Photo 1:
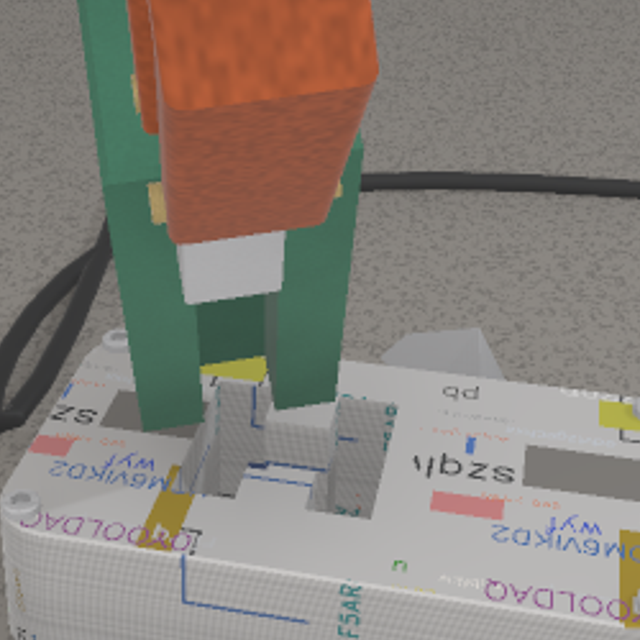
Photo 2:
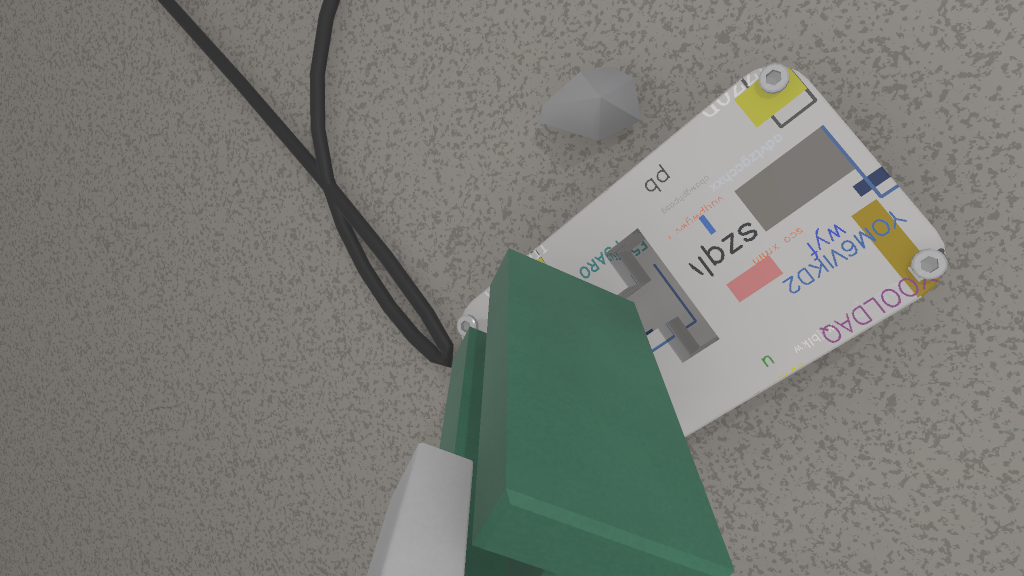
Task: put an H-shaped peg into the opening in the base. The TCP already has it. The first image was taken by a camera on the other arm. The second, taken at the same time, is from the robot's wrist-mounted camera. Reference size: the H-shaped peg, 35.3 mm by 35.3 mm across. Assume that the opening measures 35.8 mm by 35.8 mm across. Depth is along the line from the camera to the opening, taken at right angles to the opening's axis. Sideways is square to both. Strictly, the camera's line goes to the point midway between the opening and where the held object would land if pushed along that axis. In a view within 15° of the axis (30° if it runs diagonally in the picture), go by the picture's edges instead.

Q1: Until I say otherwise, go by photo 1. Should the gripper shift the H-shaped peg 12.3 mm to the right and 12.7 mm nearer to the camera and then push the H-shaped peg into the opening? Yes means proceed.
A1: No. Swing the H-shaped peg's rear end 32 deg further from the camera, pivoting on its tip. Roll it 23 deg clockwise, as seen from its rear end. Then make that move, and push it straight in.
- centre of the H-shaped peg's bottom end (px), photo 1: (224, 333)
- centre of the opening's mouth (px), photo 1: (289, 445)
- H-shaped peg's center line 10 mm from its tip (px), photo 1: (223, 308)
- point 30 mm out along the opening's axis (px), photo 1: (292, 304)
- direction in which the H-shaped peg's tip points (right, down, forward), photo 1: [0.00, 0.54, 0.84]
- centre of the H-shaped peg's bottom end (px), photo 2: (541, 329)
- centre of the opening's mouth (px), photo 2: (624, 320)
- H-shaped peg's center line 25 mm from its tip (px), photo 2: (545, 382)
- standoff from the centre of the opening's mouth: 16.2 mm
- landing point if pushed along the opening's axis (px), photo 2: (564, 321)
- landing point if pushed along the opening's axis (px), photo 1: (224, 405)
